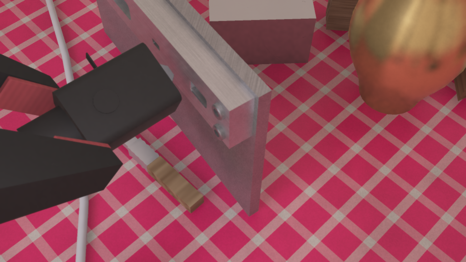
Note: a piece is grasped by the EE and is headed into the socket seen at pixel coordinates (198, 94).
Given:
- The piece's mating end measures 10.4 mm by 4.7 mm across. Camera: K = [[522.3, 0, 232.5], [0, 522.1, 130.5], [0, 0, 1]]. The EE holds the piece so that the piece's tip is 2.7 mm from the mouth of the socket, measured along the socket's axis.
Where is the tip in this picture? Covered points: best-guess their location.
(170, 71)
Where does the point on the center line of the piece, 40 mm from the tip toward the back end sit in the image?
(81, 123)
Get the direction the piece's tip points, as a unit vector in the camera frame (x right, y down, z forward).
[0.77, -0.52, 0.37]
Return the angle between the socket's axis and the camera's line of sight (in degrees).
72 degrees
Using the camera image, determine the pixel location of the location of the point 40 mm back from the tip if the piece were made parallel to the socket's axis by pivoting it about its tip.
(77, 117)
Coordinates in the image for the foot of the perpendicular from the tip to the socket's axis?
(192, 97)
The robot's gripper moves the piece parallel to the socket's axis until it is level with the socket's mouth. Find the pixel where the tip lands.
(176, 68)
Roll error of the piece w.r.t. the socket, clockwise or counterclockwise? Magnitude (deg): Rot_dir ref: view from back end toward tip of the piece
Clockwise, 24 degrees
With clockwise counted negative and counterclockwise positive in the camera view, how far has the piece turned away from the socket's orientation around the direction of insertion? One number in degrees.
-24°
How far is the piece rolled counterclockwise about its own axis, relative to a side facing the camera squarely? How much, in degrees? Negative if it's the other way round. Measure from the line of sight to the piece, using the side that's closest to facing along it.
13
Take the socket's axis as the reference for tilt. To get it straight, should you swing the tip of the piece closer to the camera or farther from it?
closer
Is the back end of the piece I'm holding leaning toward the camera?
Yes.
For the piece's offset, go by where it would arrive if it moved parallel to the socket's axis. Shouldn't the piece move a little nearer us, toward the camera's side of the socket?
Yes
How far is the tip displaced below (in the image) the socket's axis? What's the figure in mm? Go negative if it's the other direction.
-12.8
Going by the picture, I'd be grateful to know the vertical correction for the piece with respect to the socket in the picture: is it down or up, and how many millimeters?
Down, 12.8 mm
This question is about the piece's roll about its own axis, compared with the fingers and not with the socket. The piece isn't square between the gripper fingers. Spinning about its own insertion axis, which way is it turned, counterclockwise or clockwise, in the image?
clockwise
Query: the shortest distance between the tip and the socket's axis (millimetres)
16.0 mm
